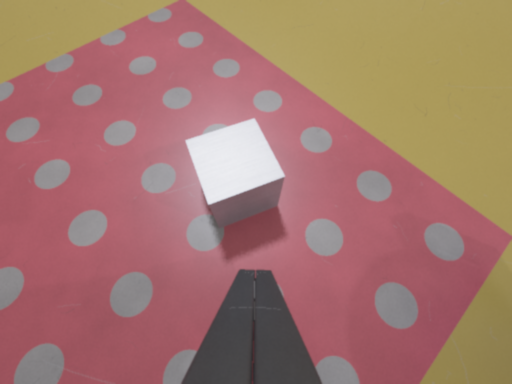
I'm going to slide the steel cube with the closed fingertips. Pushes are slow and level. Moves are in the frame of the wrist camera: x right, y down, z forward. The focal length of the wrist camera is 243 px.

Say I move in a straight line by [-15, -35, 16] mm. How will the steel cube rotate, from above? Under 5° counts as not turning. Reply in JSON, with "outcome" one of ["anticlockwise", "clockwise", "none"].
{"outcome": "clockwise"}
